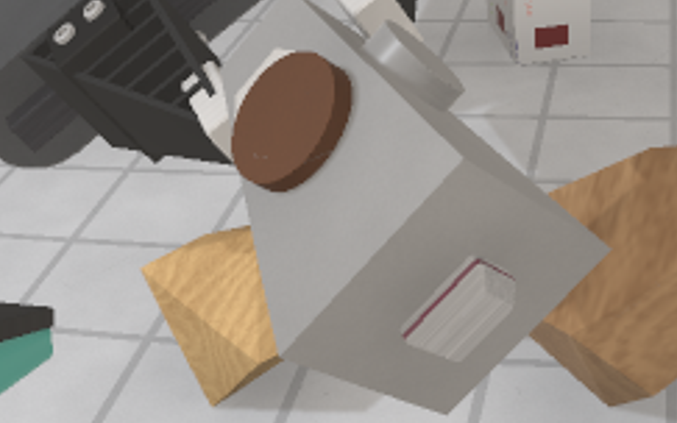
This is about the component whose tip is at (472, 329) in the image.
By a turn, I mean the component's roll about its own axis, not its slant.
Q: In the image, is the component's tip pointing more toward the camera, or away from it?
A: Toward
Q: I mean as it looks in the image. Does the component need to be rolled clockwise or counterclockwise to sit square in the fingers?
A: Clockwise
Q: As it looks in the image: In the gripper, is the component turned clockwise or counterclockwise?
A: Counterclockwise
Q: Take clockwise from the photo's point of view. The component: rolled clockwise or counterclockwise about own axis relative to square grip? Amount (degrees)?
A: Counterclockwise, 14°
